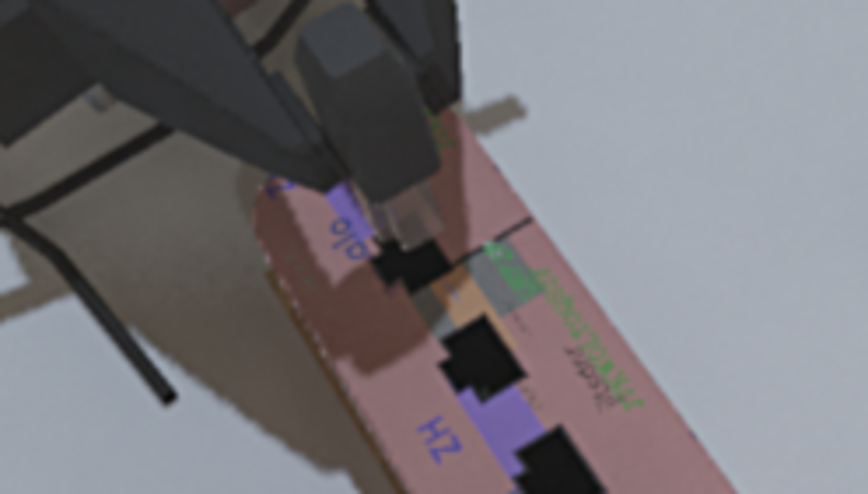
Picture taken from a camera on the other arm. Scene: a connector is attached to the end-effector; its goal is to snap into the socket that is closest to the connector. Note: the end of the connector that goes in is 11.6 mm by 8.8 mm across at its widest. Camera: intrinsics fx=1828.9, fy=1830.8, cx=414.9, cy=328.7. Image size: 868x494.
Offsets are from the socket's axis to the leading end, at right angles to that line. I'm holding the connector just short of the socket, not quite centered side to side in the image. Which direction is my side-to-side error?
Rightward.

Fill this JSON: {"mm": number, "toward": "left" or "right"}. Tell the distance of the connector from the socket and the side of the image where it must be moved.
{"mm": 1.5, "toward": "left"}

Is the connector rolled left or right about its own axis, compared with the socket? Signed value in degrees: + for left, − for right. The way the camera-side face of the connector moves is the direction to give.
0

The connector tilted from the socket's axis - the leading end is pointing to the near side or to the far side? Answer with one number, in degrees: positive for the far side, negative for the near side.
0

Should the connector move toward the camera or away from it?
away

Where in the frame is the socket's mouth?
(412, 253)

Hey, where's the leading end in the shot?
(407, 214)

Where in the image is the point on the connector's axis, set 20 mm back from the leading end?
(376, 132)

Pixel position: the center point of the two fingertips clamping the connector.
(380, 127)

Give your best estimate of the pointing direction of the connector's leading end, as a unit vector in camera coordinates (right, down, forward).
[0.20, 0.50, 0.84]

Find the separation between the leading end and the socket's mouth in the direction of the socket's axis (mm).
11.4

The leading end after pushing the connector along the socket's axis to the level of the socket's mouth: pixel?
(424, 255)
